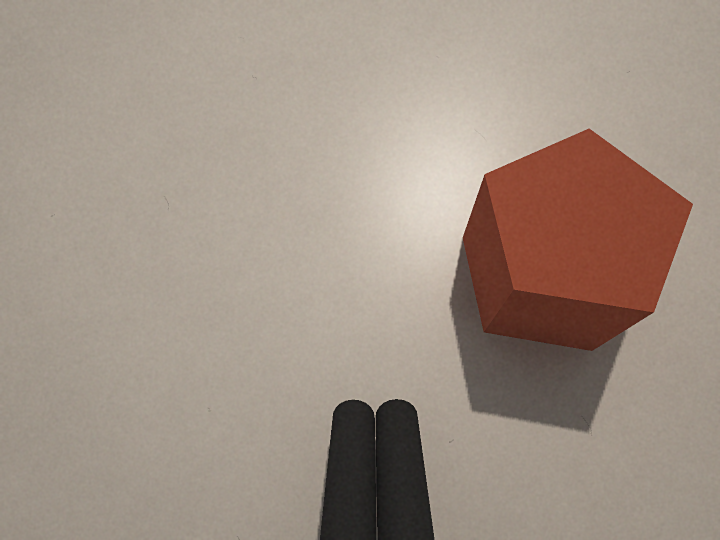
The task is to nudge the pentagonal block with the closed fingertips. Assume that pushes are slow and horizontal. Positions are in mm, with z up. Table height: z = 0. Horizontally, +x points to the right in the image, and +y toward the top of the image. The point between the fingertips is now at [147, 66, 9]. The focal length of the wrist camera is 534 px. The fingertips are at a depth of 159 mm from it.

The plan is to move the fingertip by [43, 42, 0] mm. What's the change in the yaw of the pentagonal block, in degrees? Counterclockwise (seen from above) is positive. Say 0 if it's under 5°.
0
